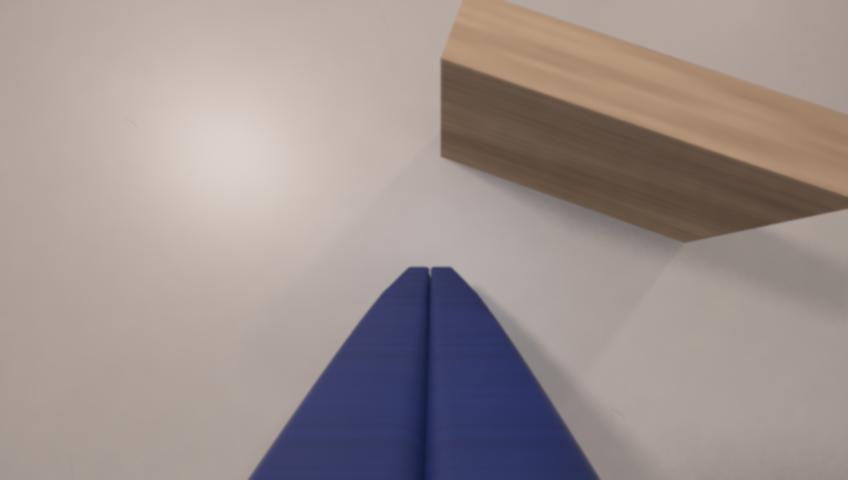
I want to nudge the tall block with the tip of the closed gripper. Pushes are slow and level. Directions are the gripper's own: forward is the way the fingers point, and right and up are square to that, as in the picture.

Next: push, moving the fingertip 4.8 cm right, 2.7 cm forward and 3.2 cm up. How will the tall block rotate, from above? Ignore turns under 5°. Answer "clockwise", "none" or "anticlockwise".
clockwise

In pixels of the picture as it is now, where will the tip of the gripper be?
[618, 120]

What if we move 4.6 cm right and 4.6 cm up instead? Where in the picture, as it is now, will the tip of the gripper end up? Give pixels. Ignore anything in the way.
[657, 107]

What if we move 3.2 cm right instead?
[557, 285]

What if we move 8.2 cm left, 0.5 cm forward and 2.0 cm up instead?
[90, 207]

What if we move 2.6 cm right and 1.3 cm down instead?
[530, 325]

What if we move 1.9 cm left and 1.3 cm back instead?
[347, 322]
